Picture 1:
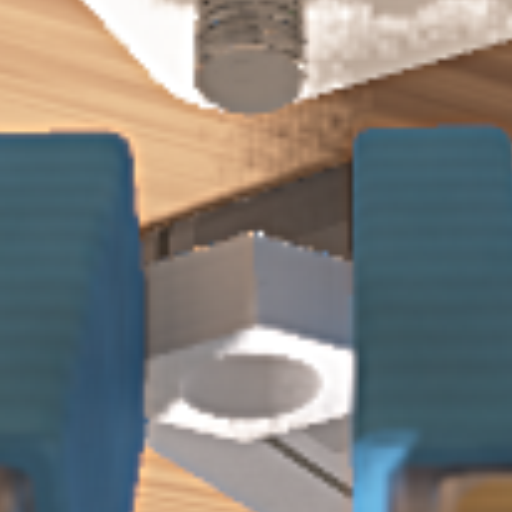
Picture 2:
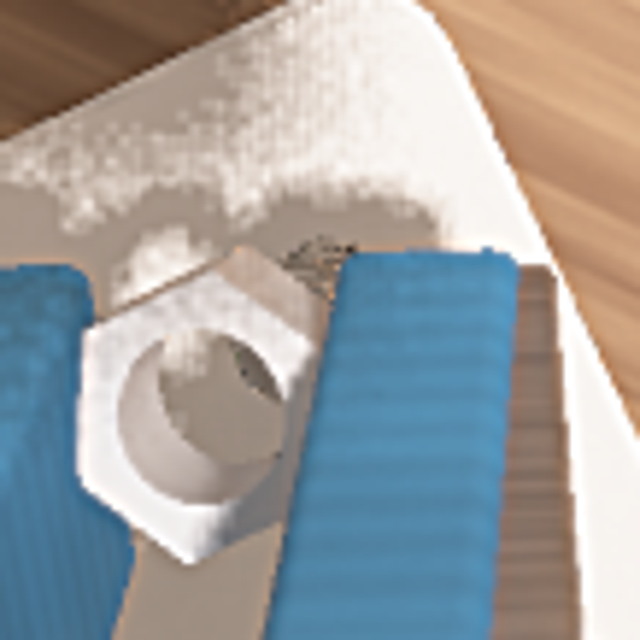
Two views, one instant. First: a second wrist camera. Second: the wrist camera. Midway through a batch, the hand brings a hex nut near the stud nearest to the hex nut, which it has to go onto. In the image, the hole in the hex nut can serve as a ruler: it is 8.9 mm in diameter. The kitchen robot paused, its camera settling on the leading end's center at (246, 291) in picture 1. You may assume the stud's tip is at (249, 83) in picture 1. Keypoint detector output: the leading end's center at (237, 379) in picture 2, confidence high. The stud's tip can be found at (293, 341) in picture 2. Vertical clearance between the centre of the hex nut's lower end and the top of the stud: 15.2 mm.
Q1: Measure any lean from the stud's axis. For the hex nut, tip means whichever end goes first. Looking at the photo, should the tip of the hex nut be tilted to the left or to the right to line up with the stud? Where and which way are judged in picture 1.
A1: To the right.
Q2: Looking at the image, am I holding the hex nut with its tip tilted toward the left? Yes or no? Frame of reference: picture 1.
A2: Yes
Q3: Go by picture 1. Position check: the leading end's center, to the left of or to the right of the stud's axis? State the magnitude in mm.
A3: Right, 0.1 mm
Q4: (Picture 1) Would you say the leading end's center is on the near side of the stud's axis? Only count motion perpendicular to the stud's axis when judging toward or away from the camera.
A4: No
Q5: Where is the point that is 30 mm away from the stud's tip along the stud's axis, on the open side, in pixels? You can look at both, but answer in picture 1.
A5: (239, 498)
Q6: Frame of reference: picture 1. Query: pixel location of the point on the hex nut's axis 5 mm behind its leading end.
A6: (249, 361)
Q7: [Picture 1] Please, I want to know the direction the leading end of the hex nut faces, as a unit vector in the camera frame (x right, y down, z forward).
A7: [-0.06, -0.77, 0.64]
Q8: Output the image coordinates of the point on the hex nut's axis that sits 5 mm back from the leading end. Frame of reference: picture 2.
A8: (210, 406)
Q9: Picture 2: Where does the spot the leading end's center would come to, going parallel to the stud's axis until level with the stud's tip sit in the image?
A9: (292, 310)
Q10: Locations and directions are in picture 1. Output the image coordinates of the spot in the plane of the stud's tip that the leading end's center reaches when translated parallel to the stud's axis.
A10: (250, 100)
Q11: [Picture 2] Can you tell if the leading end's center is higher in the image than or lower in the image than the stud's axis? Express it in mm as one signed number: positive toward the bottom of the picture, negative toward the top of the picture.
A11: -1.9
